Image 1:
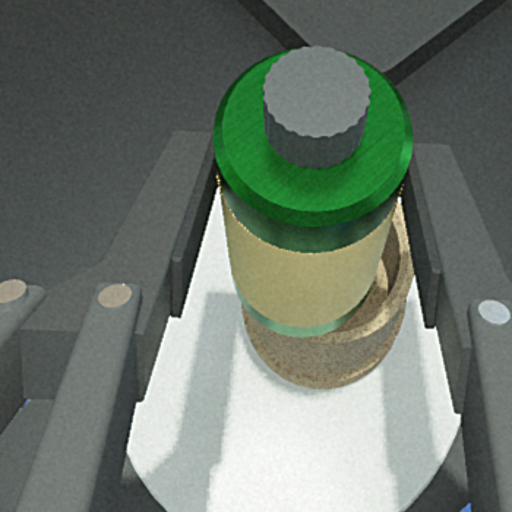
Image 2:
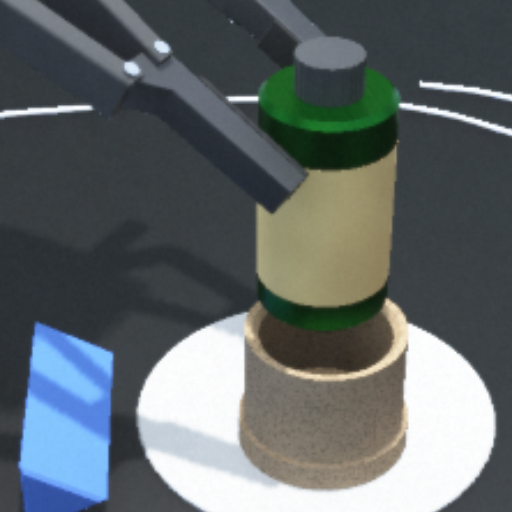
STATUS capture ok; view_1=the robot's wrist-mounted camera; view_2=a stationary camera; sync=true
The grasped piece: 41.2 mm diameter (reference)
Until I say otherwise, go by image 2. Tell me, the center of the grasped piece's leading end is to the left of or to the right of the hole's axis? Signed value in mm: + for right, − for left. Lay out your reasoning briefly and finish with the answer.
Bottom at (321, 296), hole at (326, 328)
Gap along the axis ≈ 5.4 mm
Pushed straight in, it lands at (321, 309)
Its miss has a component of 5.9 px left
Scale that way ≈ 3.16 px/mm
Offset = 5.9 / 3.16 = 1.9 mm
So: -1.9
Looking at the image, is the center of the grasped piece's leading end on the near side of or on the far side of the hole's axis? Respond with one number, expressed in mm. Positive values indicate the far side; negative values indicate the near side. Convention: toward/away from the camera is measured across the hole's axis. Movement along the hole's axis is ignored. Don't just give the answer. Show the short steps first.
Image 2: bottom at (321, 296), hole at (326, 328)
Image 1: bottom at (303, 258), hole at (330, 245)
Let g be the gap along the axis, d the offset away from image 2's camera, and s the offset to the right in image 2
s ≈ -1.9 mm
In image 2 it looks 10.2 mm out along the axis: 0.79 g + 0.61 d = 10.2
In image 1 it looks -7.0 mm across the axis (right is positive): -0.83 d - 0.56 s = -7.0
Solving: g = 5.4 mm, d = 9.7 mm
So: 9.7
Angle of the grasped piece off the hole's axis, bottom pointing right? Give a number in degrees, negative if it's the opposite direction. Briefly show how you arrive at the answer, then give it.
Bottom at (321, 296)
50 mm back along its center line: (326, 161)
If it were straight, that would be at (326, 161)
The difference has a component of 0.0 px left
At about 3.36 px/mm, that's 0.0 / 3.36 = 0.0 mm
Its top leans asin(0.0 / 50) = 0° that way
So: 0
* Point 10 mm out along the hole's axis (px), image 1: (332, 232)
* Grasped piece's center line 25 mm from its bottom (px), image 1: (306, 222)
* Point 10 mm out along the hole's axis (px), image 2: (327, 302)
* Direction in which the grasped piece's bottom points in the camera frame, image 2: [-0.01, 0.81, 0.58]
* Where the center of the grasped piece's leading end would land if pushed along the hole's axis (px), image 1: (303, 265)
